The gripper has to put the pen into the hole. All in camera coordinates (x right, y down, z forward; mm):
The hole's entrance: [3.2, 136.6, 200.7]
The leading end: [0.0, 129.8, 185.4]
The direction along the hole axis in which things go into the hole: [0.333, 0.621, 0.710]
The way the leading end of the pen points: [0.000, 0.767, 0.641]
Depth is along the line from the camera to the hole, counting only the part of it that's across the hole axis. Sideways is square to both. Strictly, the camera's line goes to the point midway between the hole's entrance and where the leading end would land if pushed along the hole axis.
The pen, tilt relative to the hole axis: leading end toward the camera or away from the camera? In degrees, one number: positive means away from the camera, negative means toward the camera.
16
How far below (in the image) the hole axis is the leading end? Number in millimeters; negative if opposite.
4
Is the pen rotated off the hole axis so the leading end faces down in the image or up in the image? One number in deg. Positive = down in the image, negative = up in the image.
15
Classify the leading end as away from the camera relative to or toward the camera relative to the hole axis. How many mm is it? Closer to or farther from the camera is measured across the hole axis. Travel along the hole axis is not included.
Toward, 4 mm
